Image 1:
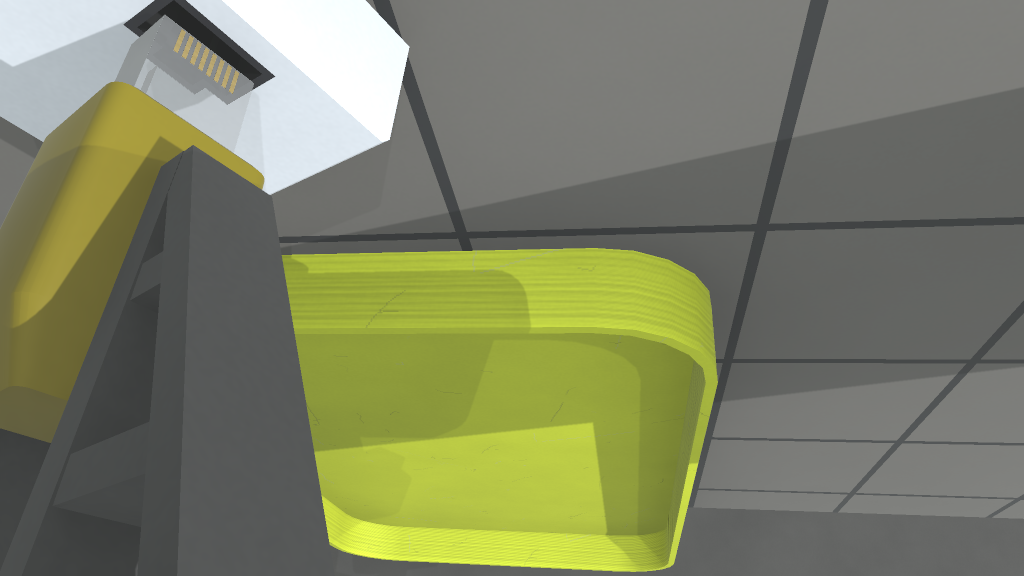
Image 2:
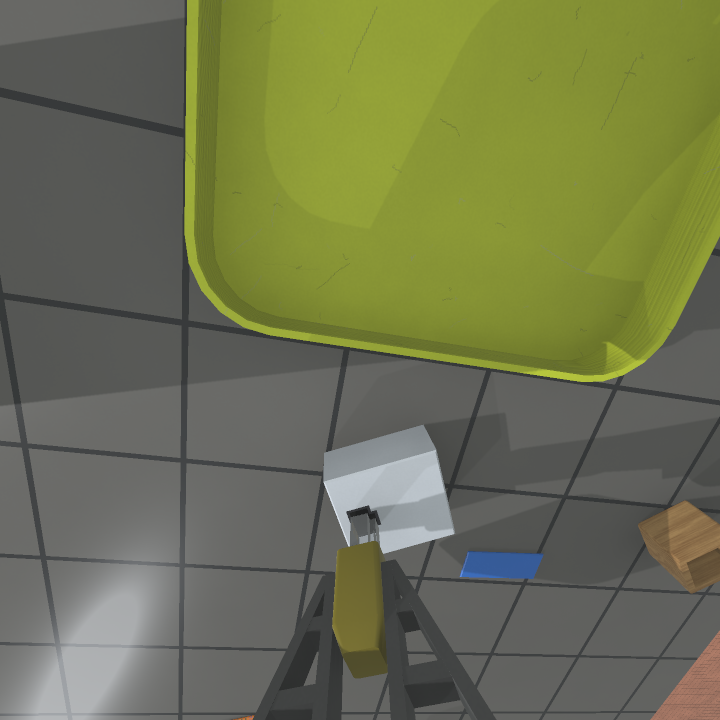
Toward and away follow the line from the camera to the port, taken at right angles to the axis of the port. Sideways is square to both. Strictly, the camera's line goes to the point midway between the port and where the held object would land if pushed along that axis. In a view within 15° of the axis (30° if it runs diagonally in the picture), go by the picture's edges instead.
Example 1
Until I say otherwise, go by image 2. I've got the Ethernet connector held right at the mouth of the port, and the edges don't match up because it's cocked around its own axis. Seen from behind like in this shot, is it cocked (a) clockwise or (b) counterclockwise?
b
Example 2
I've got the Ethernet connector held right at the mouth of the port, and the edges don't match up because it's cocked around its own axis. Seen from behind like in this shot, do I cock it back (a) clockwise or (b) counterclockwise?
a
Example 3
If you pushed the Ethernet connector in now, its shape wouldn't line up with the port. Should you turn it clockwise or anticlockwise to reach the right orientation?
Turn it clockwise.
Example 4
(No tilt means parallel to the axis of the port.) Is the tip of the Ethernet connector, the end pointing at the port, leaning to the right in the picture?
Yes
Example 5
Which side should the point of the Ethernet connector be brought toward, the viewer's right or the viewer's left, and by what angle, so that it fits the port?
The viewer's left, 5°
